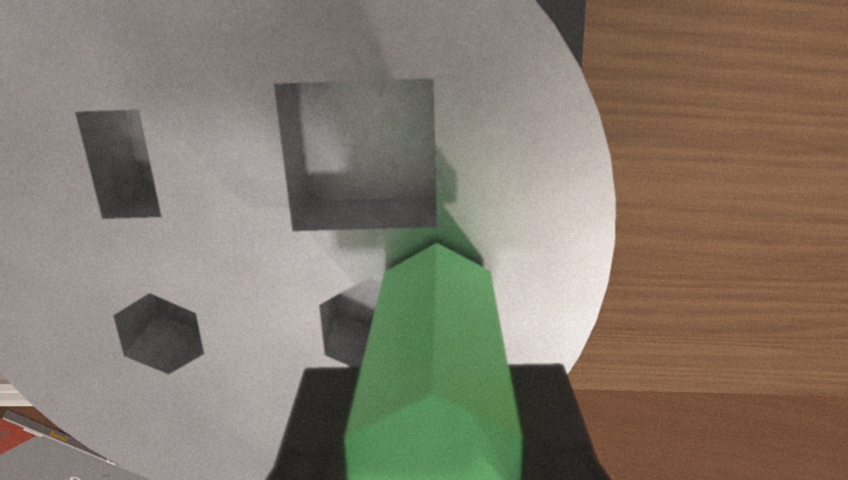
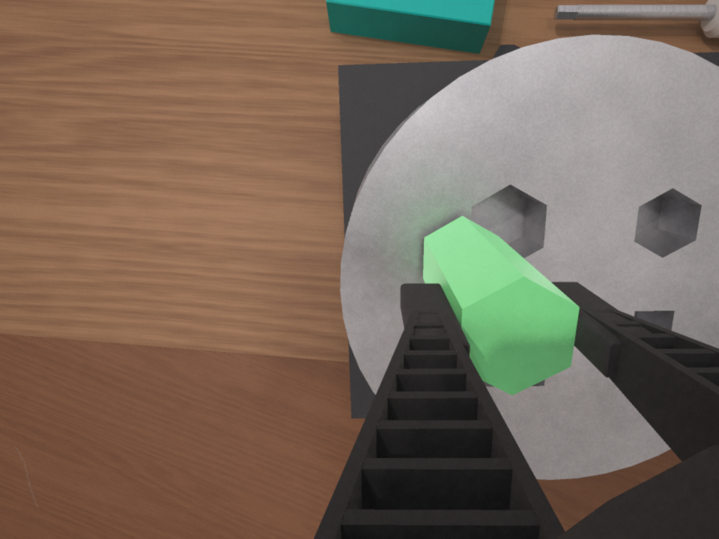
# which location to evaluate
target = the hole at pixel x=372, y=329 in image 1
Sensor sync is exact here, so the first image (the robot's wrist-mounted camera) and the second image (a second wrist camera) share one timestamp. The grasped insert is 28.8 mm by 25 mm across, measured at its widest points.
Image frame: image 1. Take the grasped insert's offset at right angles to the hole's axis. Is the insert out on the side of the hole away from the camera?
No
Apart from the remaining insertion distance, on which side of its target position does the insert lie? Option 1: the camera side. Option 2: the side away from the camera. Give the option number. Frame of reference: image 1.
1
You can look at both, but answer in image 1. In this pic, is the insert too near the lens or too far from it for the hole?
Too near
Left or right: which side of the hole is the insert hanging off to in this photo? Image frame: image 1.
right
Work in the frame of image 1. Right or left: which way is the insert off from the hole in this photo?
It's off to the right.
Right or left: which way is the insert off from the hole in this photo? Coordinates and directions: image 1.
It's off to the right.
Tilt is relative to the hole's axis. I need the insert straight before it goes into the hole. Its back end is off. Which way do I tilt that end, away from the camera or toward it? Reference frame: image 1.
Away from the camera.
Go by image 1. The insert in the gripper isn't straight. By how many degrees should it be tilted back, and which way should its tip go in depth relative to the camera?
3.0°, tip toward the camera
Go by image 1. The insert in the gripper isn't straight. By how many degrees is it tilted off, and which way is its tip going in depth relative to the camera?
3.0°, tip away from the camera
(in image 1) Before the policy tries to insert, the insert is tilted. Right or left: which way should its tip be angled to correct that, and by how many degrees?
Left, 1.8 degrees
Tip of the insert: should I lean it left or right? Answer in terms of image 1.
Left.
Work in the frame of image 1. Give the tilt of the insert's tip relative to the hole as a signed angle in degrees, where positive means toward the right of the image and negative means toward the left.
+1.8°
